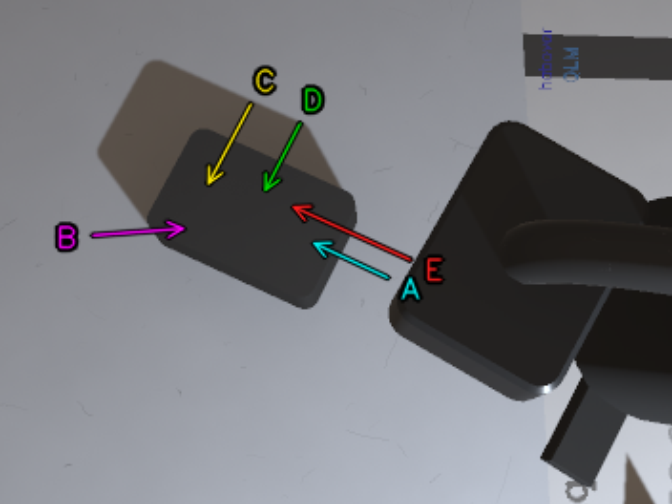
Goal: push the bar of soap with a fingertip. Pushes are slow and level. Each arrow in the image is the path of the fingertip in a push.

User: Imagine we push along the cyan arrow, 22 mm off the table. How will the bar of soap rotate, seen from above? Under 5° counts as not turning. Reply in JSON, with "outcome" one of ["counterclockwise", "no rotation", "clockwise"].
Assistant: {"outcome": "no rotation"}
